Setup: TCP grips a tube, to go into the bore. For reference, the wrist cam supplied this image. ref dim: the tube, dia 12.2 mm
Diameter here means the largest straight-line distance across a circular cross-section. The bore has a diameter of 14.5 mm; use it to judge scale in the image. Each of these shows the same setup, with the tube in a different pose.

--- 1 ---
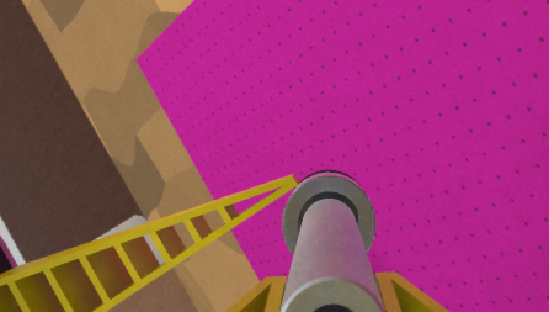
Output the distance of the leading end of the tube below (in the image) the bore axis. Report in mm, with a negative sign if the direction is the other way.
0
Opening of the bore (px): (328, 223)

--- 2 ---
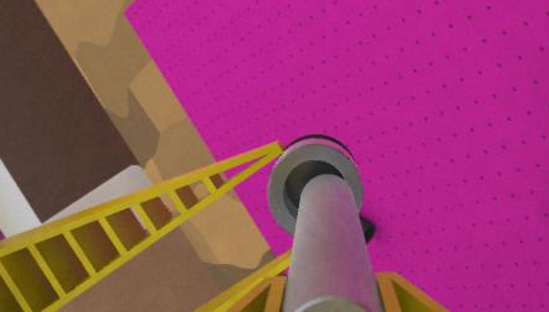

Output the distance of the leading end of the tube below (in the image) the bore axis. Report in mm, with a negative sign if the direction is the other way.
+2
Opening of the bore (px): (315, 192)

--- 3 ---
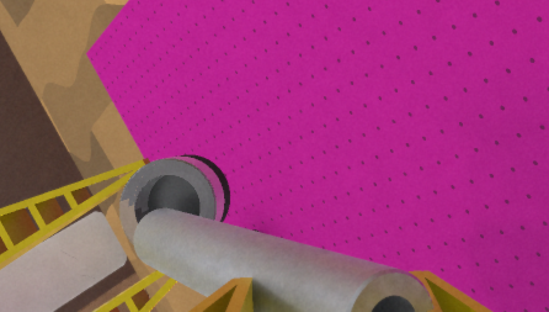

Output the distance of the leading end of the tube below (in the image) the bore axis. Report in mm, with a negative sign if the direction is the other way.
+5
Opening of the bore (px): (167, 208)

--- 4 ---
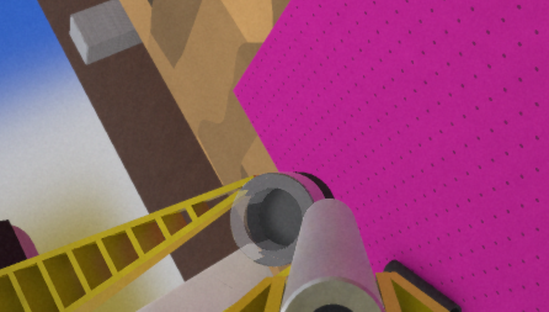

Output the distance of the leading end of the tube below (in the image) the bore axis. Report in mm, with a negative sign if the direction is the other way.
+1
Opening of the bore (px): (272, 219)

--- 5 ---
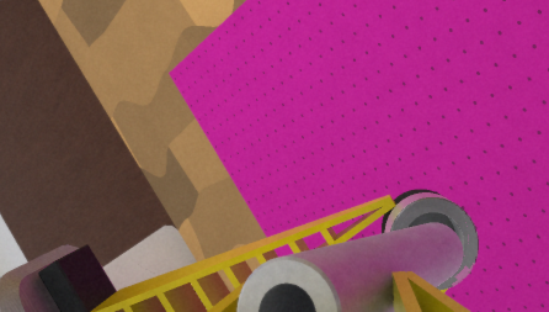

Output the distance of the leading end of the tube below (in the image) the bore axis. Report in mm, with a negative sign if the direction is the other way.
-1
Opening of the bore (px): (434, 243)
